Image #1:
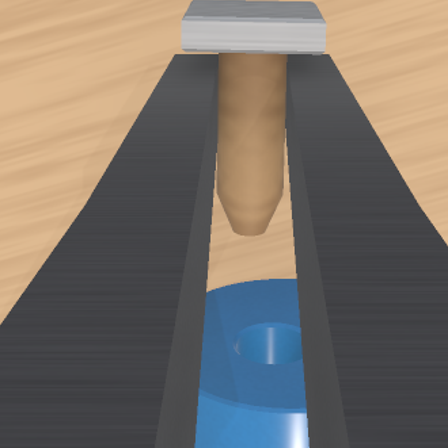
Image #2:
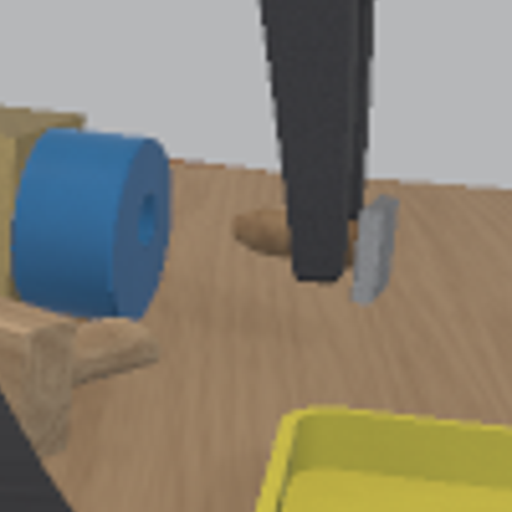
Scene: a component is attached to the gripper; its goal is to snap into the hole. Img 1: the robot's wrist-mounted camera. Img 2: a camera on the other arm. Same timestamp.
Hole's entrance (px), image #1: [273, 342]
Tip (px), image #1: [249, 229]
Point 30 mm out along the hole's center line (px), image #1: [274, 153]
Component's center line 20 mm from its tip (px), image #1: [251, 97]
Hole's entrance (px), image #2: [148, 219]
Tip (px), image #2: [235, 226]
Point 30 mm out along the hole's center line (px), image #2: [285, 238]
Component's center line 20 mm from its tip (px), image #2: [326, 241]
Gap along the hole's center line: 1.82 cm
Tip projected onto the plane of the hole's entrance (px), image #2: [153, 215]
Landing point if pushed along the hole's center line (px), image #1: [249, 342]

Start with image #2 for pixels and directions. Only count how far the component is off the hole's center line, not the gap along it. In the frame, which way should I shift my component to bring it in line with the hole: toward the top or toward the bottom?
bottom

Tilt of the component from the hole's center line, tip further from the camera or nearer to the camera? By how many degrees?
1° further

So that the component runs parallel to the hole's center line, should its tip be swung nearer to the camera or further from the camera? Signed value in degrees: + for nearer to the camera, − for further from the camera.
1

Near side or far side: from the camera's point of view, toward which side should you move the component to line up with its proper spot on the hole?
Near side

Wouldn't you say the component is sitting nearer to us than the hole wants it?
No

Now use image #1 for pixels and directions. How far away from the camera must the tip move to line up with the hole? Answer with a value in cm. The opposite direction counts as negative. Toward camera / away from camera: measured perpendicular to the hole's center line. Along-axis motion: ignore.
0.02

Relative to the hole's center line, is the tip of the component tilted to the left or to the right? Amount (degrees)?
1° left
